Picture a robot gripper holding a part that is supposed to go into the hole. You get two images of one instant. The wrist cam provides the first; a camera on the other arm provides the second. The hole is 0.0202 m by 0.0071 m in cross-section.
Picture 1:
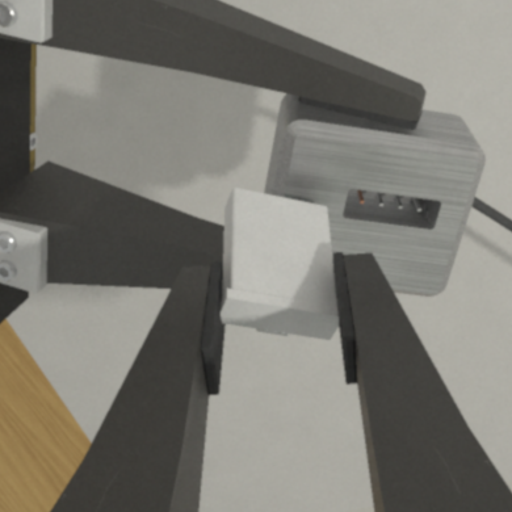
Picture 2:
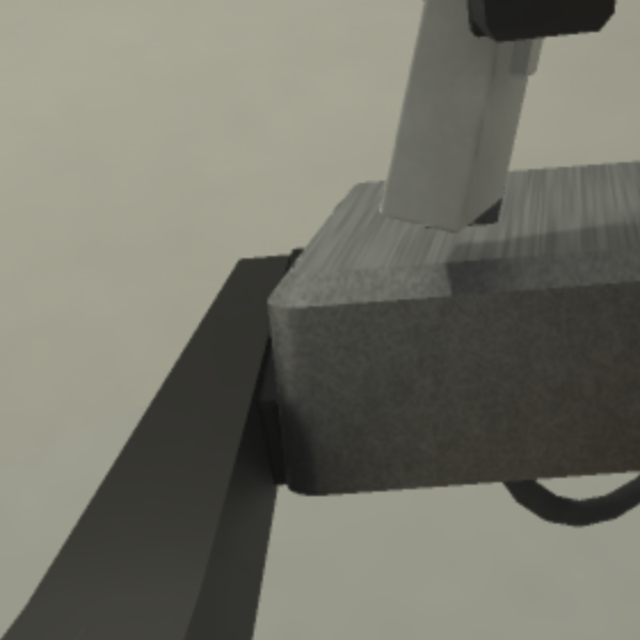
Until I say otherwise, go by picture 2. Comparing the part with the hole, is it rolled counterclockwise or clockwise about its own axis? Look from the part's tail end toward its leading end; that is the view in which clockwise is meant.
clockwise

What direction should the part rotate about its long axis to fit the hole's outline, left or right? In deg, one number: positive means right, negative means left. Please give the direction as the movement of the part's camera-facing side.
8

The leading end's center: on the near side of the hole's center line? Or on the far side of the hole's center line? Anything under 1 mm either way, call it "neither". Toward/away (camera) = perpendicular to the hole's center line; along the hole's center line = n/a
near side

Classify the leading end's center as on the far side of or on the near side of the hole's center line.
near side

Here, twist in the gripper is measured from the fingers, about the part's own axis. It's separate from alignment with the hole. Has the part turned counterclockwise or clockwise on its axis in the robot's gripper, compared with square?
clockwise

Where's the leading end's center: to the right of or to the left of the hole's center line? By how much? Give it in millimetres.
2.1 mm left

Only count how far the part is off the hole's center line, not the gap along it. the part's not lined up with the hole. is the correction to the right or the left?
to the right

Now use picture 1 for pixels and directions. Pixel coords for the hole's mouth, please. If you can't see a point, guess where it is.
[392, 209]

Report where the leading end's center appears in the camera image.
[276, 207]

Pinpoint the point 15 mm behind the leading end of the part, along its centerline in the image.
[278, 265]

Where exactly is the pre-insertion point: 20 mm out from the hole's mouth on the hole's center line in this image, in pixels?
[409, 261]

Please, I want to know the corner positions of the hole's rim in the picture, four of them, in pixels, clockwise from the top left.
[348, 188], [442, 201], [433, 230], [341, 217]

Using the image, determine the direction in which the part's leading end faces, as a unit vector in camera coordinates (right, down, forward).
[-0.05, -0.68, 0.73]

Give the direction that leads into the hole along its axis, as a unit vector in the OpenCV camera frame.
[-0.06, -0.44, 0.90]

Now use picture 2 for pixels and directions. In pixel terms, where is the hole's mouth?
[467, 203]

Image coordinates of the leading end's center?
[444, 206]

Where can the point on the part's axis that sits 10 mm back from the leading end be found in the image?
[469, 92]

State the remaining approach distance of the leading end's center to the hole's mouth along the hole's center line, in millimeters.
5.3 mm

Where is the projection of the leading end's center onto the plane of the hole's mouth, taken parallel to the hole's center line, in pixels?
[450, 267]

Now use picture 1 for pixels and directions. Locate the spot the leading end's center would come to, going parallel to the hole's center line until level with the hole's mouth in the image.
[275, 194]

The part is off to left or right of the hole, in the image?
Left

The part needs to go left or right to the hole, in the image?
Right
